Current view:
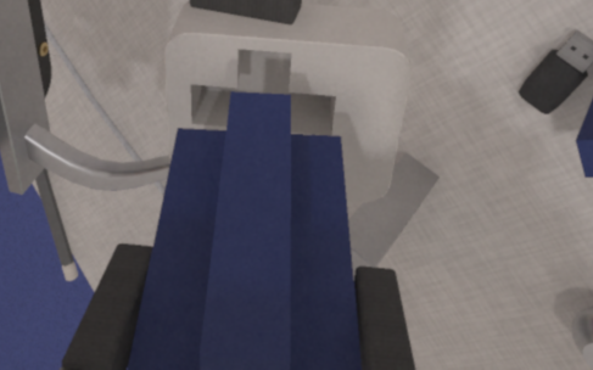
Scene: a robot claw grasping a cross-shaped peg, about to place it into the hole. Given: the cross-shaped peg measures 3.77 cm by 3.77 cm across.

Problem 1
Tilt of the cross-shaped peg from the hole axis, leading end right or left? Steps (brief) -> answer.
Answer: Leading end at (258, 151)
30 mm back along its center line: (251, 269)
If it were straight, that would be at (244, 259)
The difference has a component of 8.3 px right
At about 5.13 px/mm, that's 8.3 / 5.13 = 1.6 mm
Its tail end leans asin(1.6 / 30) = 3° that way, so its leading end points left
Final answer: left
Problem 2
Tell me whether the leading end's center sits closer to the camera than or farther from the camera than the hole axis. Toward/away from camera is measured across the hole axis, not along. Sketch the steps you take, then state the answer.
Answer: Leading end at (258, 151), hole at (262, 110)
Gap along the axis ≈ 18.7 mm
Pushed straight in, it lands at (264, 101)
Its miss has a component of 9.1 px closer to the camera
Scale that way ≈ 2.97 px/mm
Offset = 9.1 / 2.97 = 3.1 mm
Final answer: closer
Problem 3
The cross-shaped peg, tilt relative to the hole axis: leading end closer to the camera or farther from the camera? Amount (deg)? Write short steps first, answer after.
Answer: If it were straight, the cross-shaped peg would be seen about 43° from end-on
It's seen about 49° from end-on
Its tail end leans 49 - 43 = 6° farther from the camera, so its leading end points closer to the camera
Final answer: closer, 6 deg
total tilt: 6 deg
